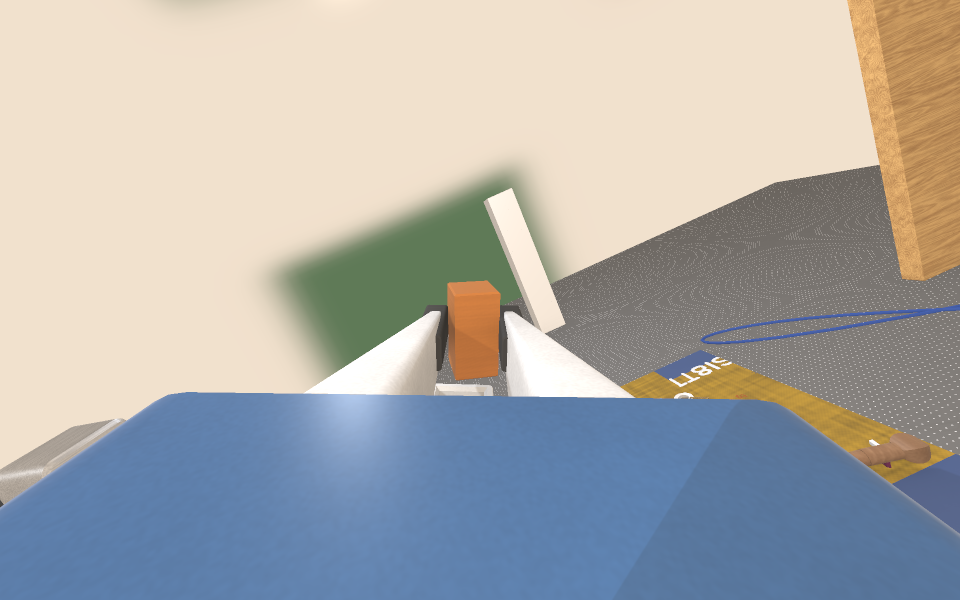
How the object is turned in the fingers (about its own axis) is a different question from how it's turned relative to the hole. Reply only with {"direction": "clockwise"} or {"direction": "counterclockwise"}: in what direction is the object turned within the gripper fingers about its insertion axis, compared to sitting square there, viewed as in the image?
{"direction": "counterclockwise"}
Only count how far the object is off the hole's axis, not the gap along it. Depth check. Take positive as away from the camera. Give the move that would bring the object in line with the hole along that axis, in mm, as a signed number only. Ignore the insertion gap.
-11
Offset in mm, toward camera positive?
-11 mm
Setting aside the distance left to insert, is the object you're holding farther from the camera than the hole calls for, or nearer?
Farther
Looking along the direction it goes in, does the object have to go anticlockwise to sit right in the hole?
No
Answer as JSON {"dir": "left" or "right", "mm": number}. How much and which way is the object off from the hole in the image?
{"dir": "right", "mm": 4}
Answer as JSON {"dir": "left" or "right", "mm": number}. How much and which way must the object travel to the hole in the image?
{"dir": "left", "mm": 4}
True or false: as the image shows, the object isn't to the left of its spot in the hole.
True
